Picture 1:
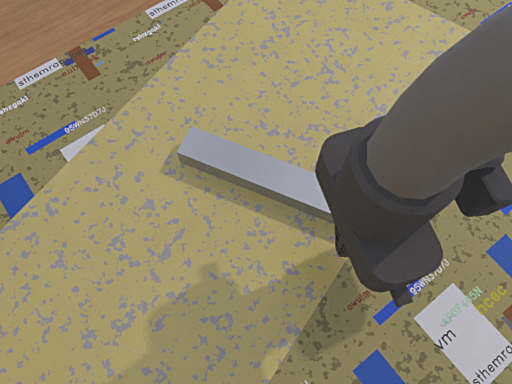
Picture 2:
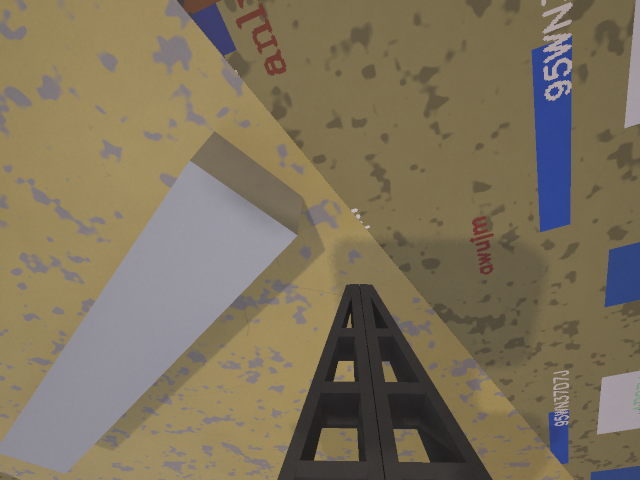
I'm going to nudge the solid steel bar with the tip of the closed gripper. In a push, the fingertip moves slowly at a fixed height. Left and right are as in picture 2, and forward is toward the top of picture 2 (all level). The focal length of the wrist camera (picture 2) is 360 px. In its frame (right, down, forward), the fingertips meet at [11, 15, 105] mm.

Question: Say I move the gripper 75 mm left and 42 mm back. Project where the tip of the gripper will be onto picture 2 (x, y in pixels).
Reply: [142, 374]

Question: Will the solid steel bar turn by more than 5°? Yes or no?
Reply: No

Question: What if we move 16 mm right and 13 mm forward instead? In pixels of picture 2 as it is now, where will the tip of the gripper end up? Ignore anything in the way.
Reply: [421, 255]
